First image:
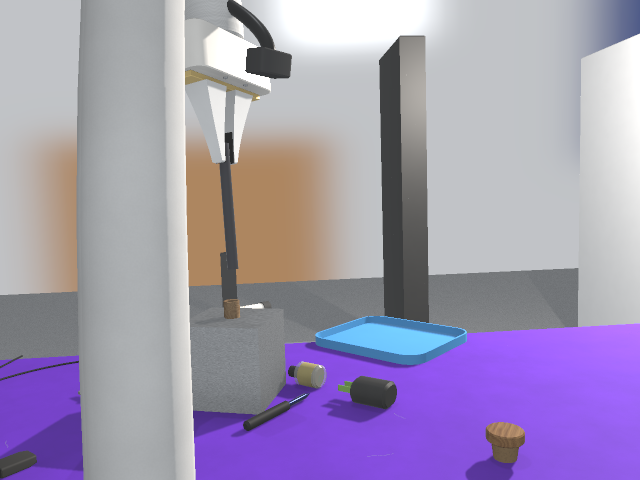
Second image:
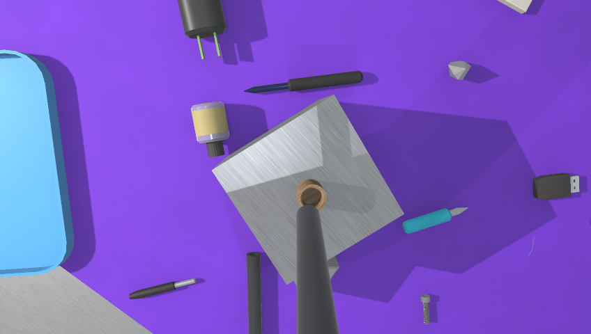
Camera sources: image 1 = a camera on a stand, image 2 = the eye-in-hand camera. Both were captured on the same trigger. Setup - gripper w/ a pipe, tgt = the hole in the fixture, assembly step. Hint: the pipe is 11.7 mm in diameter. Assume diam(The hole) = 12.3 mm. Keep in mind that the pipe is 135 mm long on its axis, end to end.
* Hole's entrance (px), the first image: (231,300)
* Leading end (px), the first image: (232,269)
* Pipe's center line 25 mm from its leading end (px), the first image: (231,246)
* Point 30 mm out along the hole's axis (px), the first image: (230,272)
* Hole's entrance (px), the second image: (312,198)
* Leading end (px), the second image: (308,215)
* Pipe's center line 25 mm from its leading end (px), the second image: (309,236)
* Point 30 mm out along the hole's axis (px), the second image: (317,211)
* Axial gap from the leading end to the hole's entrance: 33 mm
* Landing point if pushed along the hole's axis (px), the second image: (303,201)
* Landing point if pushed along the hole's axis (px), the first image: (234,299)
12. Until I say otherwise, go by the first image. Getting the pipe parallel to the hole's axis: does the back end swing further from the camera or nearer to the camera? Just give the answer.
Nearer
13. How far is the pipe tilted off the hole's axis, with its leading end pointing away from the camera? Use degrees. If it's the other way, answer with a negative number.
-7
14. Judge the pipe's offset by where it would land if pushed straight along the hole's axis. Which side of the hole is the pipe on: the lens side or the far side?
the far side
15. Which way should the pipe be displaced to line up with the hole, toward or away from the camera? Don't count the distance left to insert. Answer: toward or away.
toward
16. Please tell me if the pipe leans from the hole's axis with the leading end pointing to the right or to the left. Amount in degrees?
2° right
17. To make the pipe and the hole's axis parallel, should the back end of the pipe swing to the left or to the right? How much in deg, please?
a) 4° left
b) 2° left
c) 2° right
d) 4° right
c
